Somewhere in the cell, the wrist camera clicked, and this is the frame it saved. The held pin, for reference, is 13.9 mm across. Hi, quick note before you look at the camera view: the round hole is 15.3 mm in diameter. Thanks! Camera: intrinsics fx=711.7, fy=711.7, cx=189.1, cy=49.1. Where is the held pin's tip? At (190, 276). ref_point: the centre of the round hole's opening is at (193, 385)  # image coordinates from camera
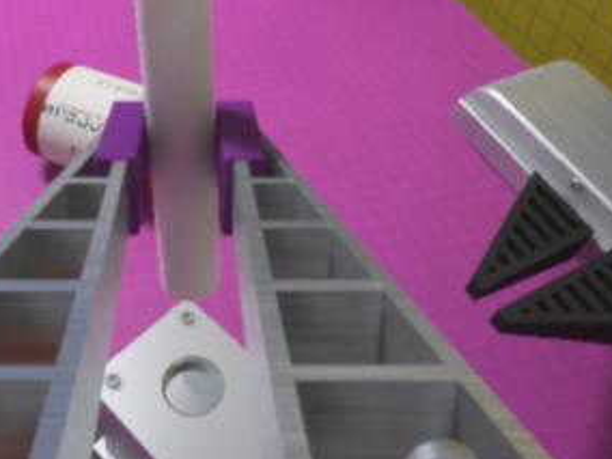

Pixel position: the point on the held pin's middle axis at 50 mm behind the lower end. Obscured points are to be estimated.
(179, 104)
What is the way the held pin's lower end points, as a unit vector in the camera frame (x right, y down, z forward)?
[0.04, 0.85, 0.52]
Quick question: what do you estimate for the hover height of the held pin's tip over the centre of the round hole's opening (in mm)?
44 mm
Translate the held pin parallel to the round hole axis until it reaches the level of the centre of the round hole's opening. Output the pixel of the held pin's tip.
(188, 379)
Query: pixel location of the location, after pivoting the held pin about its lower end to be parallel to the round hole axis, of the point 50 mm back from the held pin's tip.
(193, 115)
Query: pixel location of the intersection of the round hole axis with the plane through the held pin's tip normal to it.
(195, 282)
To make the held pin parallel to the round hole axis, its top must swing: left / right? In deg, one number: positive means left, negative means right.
-3
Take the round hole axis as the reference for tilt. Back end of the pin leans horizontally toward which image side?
Left
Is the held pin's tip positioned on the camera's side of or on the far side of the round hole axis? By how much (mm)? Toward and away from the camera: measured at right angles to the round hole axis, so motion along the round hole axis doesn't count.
far side, 2 mm
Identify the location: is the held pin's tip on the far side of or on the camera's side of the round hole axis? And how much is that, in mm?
far side, 2 mm
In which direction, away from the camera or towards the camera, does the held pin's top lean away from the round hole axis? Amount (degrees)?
away, 4 degrees
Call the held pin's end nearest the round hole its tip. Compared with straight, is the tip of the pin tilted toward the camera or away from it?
The tip is tilted 4° toward the camera.
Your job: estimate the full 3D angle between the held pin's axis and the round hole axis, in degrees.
5 degrees
